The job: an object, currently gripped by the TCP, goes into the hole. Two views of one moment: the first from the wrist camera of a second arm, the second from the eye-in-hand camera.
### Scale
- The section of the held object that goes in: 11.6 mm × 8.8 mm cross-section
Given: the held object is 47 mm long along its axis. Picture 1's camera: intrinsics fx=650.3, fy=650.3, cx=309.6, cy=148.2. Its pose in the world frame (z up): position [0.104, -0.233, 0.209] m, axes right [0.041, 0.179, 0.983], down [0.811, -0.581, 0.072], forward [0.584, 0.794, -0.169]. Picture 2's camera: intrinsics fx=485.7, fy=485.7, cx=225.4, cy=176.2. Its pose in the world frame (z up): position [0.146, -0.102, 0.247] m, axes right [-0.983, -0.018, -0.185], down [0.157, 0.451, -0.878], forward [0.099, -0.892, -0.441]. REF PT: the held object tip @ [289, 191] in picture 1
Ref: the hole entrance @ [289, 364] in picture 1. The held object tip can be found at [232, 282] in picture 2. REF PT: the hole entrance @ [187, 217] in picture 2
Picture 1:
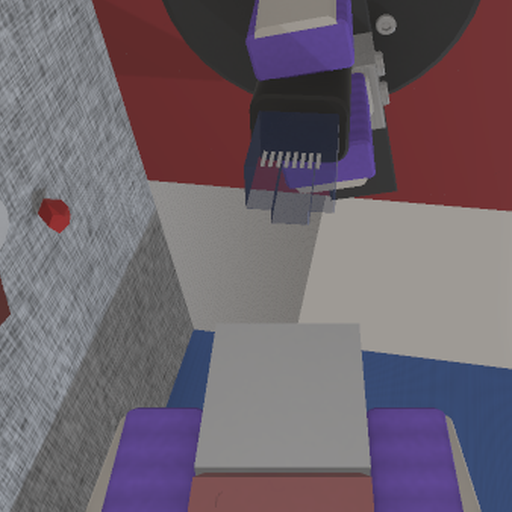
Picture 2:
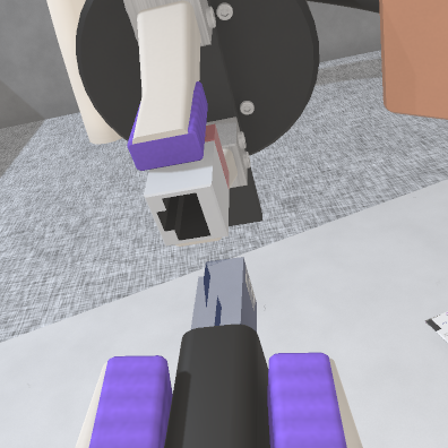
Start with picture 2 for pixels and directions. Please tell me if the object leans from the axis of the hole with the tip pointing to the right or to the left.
Right
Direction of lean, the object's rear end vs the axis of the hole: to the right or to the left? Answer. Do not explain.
Left
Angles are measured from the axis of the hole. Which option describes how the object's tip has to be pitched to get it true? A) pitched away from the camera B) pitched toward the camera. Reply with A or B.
B
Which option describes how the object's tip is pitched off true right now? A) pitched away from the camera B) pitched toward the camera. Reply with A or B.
A
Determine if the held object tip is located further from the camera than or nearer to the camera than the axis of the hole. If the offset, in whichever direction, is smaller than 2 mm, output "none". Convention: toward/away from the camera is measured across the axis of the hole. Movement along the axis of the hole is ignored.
Nearer
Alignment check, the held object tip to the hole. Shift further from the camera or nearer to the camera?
Further
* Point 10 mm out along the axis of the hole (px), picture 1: [291, 297]
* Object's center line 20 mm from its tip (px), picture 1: [302, 114]
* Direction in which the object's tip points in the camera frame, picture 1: [-0.07, 0.53, -0.84]
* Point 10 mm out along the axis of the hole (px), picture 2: [183, 252]
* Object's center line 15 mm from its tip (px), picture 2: [227, 355]
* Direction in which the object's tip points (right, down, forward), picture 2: [0.06, -0.56, 0.83]
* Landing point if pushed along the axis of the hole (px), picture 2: [232, 211]
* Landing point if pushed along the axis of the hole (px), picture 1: [284, 303]
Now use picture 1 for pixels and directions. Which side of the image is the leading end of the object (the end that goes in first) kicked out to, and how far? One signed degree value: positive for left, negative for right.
4°
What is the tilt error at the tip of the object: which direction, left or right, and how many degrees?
Left, 4°
